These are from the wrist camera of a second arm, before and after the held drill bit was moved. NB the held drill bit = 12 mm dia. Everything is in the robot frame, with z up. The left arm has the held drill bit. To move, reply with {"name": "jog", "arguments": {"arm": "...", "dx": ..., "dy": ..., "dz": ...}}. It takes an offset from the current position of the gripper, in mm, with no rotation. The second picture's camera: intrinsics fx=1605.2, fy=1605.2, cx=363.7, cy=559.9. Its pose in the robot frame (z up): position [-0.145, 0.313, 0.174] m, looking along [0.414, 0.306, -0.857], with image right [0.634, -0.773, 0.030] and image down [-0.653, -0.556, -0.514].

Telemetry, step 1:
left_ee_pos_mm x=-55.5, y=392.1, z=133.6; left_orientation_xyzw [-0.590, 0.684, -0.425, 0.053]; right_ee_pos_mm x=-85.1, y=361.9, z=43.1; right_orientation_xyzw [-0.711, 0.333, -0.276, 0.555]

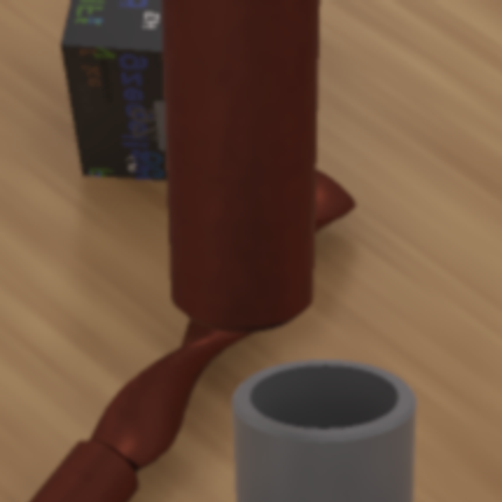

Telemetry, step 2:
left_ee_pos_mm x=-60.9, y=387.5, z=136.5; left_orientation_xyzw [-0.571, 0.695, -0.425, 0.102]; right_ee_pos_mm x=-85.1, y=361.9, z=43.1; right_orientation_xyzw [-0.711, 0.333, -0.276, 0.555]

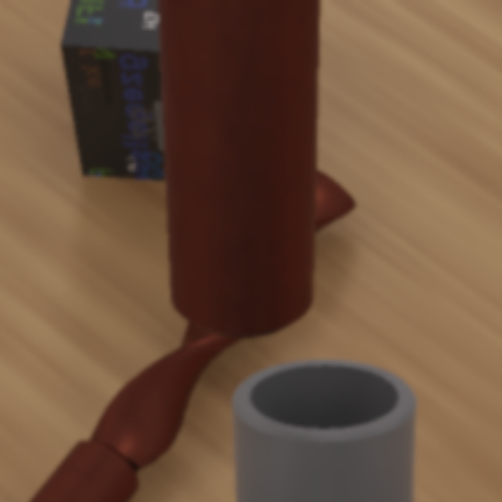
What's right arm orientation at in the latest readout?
[-0.711, 0.333, -0.276, 0.555]
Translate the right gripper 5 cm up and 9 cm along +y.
{"name": "jog", "arguments": {"arm": "right", "dx": 0.0, "dy": 90.0, "dz": 50.0}}
